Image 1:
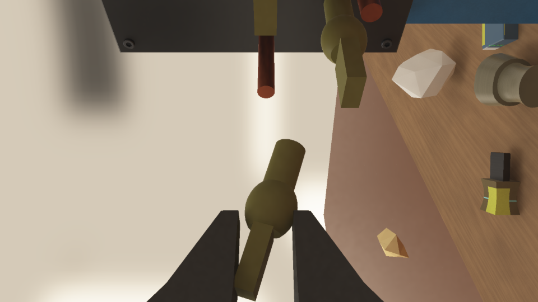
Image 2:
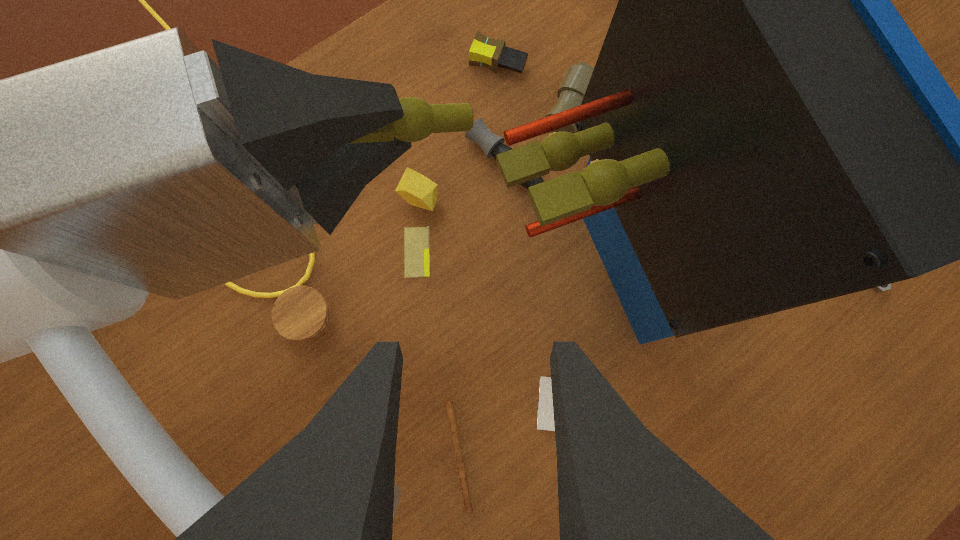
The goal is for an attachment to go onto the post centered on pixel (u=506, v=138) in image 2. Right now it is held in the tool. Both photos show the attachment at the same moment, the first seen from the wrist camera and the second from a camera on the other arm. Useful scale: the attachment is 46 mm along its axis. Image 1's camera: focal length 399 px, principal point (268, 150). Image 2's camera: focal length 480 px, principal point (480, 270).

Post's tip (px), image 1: (266, 92)
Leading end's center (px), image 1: (290, 147)
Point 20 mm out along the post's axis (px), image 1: (265, 145)
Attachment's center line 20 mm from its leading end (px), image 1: (272, 203)
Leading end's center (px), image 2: (469, 117)
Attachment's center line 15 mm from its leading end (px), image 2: (429, 118)
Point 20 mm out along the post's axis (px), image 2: (451, 157)
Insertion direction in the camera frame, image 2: [0.94, -0.34, 0.09]
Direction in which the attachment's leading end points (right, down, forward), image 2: [0.93, -0.15, 0.33]
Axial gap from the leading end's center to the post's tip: 7.6 mm
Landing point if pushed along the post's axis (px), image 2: (488, 110)
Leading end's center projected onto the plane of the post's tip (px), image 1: (290, 128)
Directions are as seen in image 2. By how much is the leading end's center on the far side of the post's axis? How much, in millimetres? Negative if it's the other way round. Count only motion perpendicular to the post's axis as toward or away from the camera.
14.7
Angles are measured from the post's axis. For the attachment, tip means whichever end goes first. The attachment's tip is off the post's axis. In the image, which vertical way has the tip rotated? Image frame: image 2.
Down
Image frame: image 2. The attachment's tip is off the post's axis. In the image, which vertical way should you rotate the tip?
Up
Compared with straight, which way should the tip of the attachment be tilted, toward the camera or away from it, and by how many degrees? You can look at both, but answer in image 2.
Toward the camera, 12°
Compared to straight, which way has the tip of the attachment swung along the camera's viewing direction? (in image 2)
Away from the camera
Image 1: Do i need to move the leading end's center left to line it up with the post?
Yes
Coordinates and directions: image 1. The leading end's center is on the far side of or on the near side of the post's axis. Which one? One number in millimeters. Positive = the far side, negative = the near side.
16.8
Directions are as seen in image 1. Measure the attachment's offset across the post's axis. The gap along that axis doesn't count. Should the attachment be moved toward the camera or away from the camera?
toward the camera
